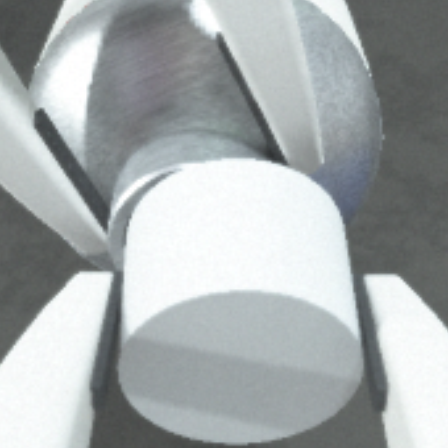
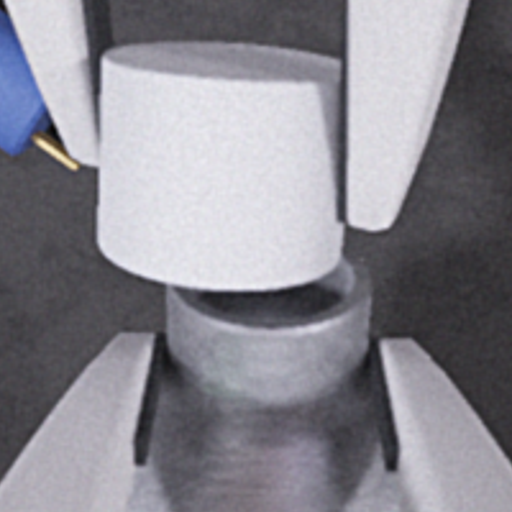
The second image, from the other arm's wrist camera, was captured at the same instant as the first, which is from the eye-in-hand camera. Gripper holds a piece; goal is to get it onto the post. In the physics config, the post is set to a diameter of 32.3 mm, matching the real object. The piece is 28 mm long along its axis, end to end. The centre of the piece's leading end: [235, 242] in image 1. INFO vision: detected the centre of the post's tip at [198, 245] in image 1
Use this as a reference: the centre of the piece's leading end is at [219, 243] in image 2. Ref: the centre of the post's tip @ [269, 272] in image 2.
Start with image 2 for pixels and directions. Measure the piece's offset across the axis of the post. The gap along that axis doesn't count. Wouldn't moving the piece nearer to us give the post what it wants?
No

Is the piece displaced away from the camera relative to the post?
No

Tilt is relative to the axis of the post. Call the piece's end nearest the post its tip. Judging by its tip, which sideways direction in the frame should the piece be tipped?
Right

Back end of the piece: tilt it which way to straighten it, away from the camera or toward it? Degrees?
Toward the camera, 10°

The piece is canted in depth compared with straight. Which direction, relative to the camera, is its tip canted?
Toward the camera
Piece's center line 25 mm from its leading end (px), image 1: [240, 358]
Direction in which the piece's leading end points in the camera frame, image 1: [-0.01, -0.78, 0.62]
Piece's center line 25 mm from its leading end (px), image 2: [231, 81]
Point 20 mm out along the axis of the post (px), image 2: [272, 155]
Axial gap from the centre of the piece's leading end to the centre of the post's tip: 6 mm
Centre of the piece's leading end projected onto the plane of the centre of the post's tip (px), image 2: [219, 276]
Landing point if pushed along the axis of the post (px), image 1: [235, 224]

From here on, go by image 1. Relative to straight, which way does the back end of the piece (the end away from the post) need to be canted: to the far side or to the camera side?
Camera side

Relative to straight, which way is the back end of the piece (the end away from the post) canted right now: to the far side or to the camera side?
Far side
